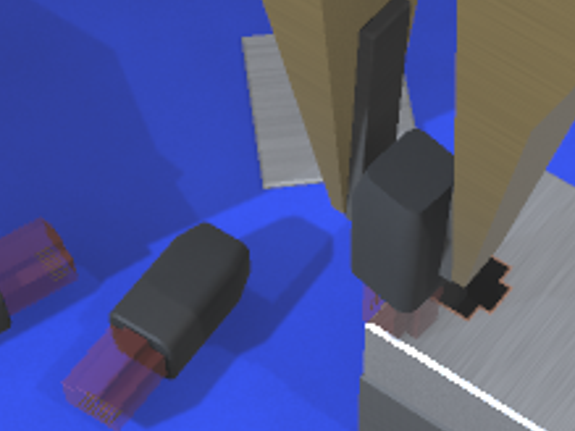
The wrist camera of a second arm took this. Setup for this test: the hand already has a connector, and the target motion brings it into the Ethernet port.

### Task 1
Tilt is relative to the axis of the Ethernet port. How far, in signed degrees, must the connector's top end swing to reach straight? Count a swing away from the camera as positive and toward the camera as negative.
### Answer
+6°
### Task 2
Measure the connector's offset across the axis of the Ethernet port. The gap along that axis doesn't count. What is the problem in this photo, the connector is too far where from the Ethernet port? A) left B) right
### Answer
A
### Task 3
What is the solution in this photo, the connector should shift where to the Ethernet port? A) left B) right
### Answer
B
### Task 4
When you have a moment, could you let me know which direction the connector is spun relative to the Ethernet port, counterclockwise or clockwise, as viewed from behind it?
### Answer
Clockwise
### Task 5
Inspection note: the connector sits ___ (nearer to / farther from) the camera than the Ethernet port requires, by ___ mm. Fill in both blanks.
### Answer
Nearer to, 7 mm
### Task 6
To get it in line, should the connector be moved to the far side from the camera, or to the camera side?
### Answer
To the far side from the camera, 7 mm.
